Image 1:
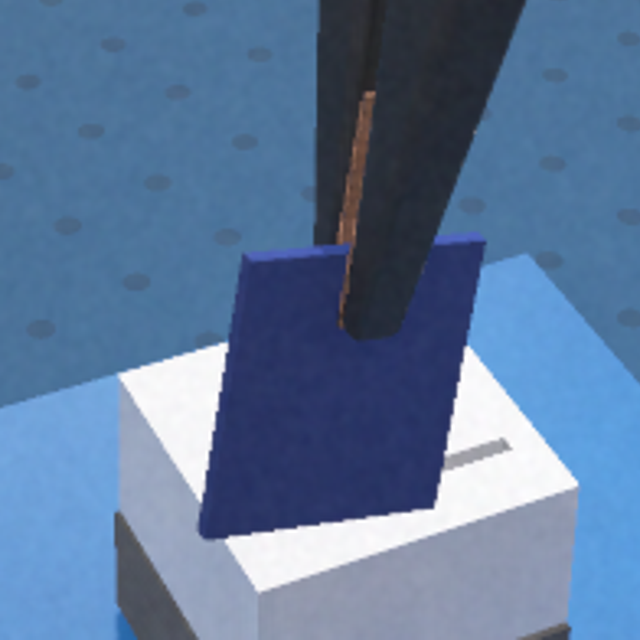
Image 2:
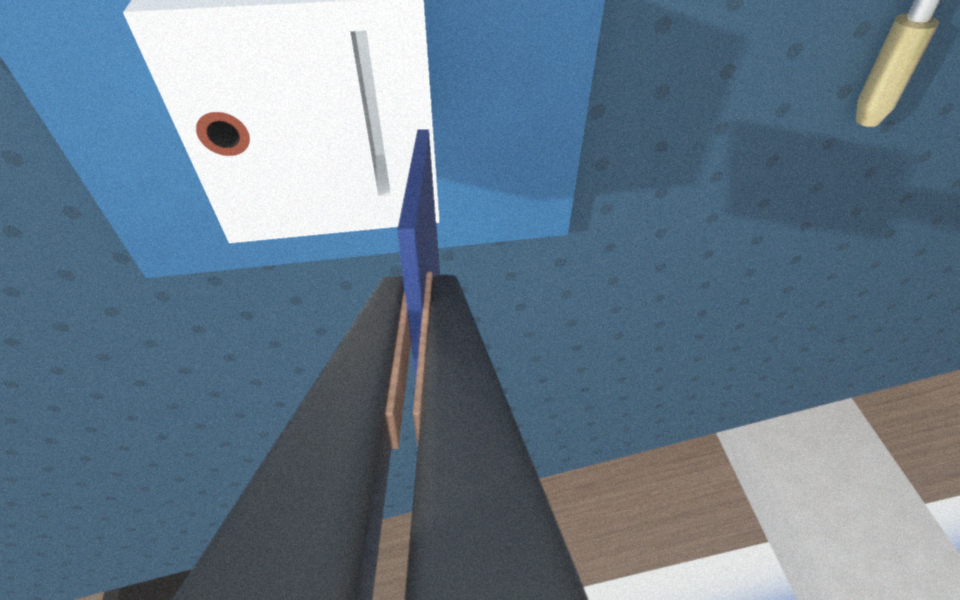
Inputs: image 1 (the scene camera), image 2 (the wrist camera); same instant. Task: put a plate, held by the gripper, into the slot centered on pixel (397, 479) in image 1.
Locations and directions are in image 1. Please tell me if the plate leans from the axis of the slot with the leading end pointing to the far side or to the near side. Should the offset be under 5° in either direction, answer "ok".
near side

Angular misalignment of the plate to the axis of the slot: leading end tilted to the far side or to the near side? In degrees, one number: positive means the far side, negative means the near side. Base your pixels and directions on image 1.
-12

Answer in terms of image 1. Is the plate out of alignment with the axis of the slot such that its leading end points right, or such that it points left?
left

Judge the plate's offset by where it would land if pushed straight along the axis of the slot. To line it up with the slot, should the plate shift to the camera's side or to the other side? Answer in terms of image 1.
the other side

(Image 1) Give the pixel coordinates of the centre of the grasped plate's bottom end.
(317, 520)

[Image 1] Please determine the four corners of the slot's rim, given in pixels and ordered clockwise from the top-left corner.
(277, 509), (503, 436), (513, 449), (287, 523)

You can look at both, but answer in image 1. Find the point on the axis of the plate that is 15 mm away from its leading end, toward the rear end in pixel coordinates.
(334, 427)

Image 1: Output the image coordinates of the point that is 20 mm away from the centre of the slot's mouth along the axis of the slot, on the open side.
(403, 374)

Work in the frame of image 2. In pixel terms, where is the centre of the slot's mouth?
(373, 123)

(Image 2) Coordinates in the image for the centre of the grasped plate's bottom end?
(429, 209)

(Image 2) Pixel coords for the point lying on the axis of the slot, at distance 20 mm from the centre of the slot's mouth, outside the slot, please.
(376, 179)

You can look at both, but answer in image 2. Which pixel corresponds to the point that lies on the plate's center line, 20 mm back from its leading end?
(424, 254)

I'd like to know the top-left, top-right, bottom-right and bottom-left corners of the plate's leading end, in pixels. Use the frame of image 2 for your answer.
(417, 128), (429, 128), (440, 276), (430, 276)

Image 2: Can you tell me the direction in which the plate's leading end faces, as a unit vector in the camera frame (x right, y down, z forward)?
[-0.03, -0.61, 0.79]

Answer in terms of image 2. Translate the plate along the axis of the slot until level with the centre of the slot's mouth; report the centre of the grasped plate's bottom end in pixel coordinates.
(426, 189)

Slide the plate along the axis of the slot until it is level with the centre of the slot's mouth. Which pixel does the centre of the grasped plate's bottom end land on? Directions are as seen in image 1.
(316, 559)

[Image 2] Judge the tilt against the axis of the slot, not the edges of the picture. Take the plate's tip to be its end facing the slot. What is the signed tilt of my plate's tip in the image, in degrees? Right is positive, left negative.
7°
